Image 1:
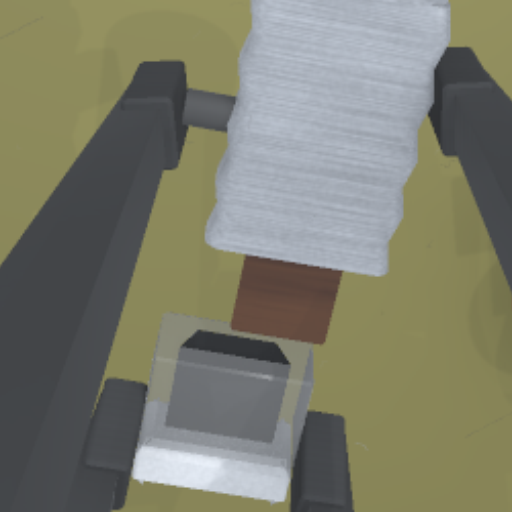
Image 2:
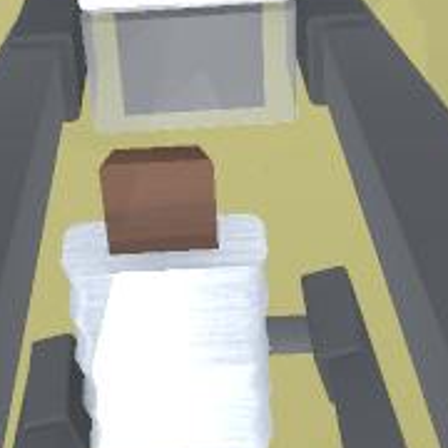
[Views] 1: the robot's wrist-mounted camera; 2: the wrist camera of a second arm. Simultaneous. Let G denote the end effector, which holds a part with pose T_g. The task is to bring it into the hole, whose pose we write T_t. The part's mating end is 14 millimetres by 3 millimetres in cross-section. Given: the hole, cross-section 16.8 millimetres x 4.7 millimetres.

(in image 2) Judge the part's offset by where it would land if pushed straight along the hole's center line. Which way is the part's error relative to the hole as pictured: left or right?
Left
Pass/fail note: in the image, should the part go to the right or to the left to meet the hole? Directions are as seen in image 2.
To the right
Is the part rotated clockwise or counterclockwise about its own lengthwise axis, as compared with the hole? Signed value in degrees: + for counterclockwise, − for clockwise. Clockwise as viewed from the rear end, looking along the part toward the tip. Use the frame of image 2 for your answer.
1
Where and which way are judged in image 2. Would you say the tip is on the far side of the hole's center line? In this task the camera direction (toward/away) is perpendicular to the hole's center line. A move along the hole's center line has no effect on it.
No
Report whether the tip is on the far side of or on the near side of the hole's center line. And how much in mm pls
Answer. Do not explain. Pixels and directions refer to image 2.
2.8 mm to the near side
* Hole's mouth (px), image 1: (236, 345)
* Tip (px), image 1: (276, 331)
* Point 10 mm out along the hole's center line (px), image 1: (248, 289)
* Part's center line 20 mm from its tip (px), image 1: (304, 212)
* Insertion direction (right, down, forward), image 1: [-0.20, 0.93, 0.30]
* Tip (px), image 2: (155, 154)
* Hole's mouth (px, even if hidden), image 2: (193, 99)
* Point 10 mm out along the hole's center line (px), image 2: (198, 163)
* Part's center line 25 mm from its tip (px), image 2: (169, 301)
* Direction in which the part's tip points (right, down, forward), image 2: [-0.07, -0.87, -0.48]
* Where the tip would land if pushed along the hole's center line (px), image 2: (152, 116)
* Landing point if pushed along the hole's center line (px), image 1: (269, 364)
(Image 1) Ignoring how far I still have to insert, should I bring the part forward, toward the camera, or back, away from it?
I should bring it back.
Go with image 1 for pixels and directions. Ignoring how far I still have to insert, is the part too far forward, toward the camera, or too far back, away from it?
It's too far forward.
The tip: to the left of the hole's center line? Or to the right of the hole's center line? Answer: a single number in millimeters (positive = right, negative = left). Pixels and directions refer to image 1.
5.4
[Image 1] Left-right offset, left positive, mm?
-5.4 mm
